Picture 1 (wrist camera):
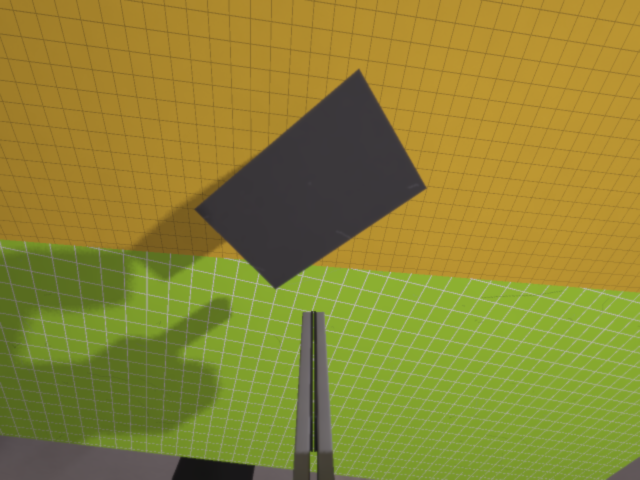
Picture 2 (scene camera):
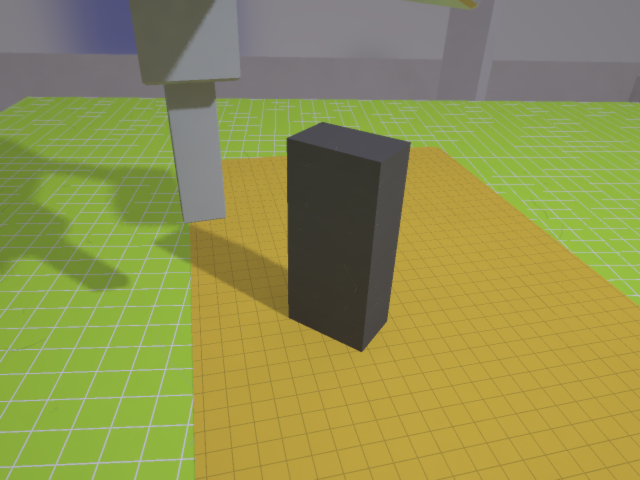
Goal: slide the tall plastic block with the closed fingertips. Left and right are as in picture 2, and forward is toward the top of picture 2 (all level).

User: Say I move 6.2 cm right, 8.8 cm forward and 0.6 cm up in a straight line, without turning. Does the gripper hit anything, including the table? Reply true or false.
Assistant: false
